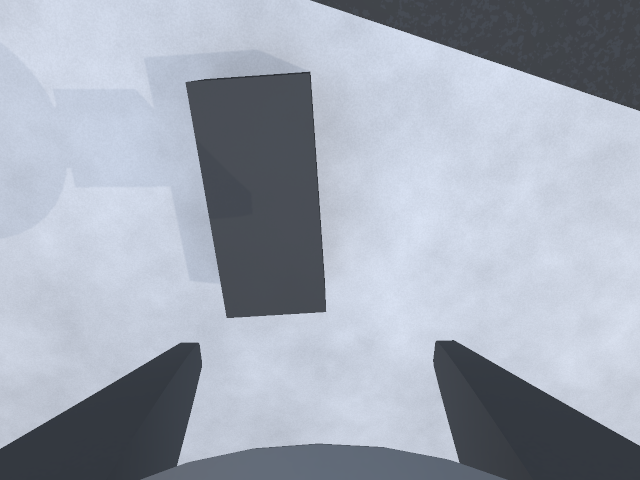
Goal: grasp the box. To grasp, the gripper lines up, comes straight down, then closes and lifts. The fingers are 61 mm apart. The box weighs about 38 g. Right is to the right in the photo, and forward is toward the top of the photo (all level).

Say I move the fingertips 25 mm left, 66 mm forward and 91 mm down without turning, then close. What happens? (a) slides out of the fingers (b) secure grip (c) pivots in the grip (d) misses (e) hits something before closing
b

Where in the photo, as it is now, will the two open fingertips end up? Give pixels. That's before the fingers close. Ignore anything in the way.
[177, 73] and [330, 73]

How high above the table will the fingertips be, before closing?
19 mm

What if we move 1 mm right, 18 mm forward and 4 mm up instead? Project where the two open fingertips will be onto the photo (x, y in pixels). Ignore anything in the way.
[194, 299] and [452, 297]

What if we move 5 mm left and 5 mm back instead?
[182, 368] and [412, 366]

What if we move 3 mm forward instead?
[199, 342] and [435, 340]

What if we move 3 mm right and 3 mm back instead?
[213, 362] and [444, 359]

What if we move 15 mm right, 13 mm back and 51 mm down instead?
[277, 298] and [436, 296]

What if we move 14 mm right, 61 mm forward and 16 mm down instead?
[250, 103] and [502, 102]

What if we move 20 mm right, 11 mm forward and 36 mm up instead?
[257, 431] and [605, 428]
